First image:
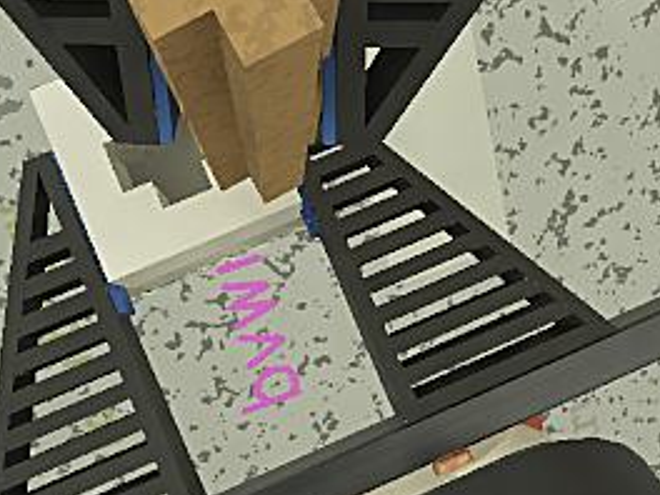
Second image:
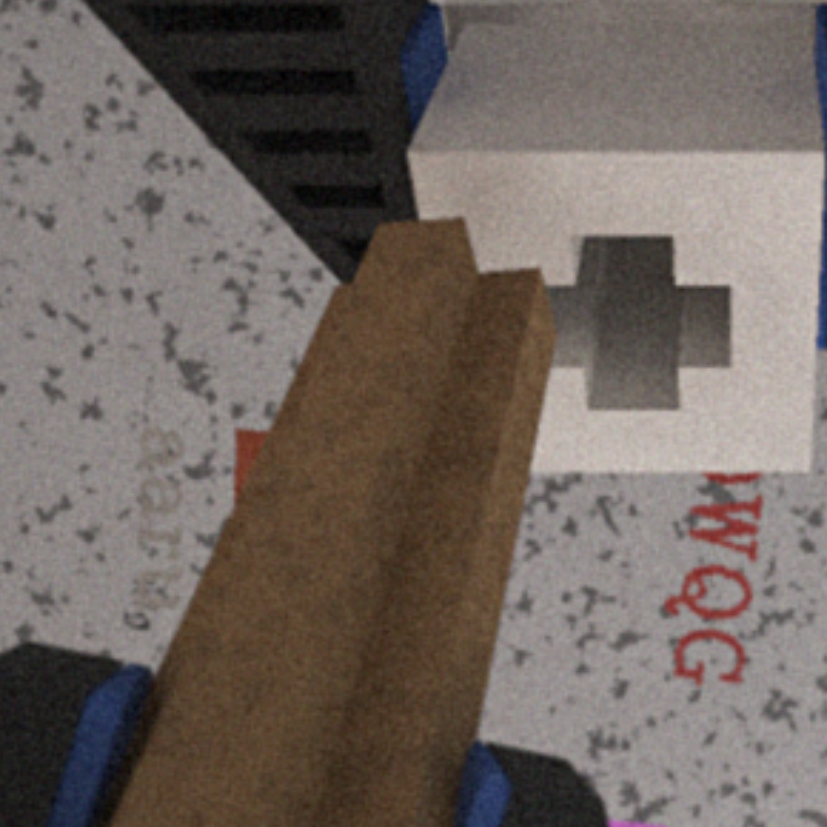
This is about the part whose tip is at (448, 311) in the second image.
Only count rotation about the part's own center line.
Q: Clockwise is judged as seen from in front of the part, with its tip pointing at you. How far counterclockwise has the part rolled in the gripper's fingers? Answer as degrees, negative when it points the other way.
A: -29
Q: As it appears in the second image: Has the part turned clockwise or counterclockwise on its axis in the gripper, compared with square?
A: counterclockwise
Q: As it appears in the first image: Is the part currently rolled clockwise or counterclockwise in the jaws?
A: counterclockwise
